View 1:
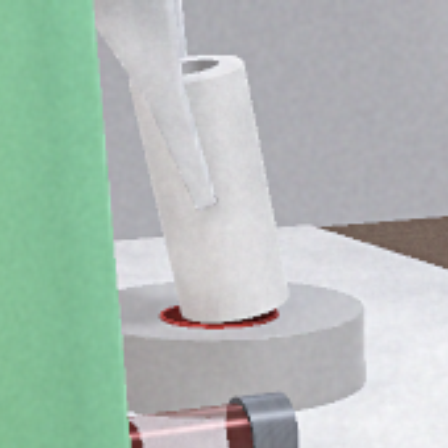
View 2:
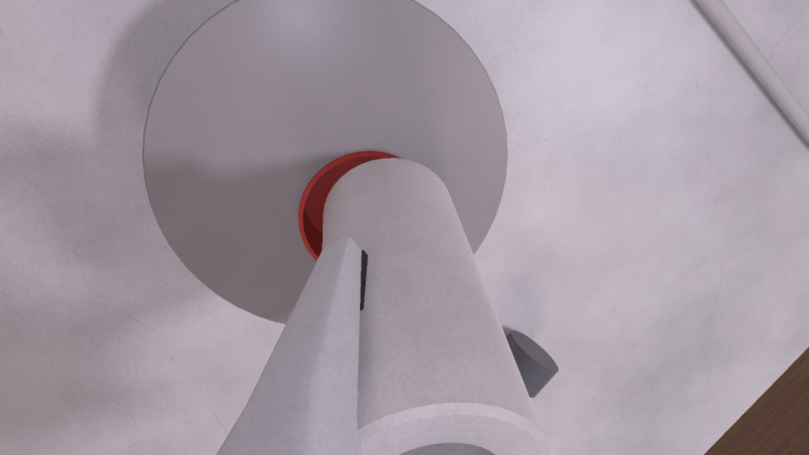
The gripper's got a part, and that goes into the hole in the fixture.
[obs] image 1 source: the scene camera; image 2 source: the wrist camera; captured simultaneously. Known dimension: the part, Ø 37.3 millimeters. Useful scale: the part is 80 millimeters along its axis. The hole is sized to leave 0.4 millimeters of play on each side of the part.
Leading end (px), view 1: (235, 303)
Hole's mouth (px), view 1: (219, 313)
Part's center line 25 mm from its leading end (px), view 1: (220, 232)
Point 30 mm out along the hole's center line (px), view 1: (214, 225)
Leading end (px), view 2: (388, 216)
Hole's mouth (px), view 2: (368, 219)
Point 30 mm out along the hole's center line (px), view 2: (384, 266)
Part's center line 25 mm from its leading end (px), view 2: (398, 270)
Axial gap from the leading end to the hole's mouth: 3.6 mm
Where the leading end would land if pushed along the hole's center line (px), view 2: (386, 212)
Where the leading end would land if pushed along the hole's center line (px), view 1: (235, 313)

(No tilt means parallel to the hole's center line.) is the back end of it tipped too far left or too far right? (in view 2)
left

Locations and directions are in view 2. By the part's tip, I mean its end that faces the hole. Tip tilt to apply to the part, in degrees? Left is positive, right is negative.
+7°

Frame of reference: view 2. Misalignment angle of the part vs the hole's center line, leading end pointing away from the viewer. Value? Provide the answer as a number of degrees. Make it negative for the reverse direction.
-8

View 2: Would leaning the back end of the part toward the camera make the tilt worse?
No

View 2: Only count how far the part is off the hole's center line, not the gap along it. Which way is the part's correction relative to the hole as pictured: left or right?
Left

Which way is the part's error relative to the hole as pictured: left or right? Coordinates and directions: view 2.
Right
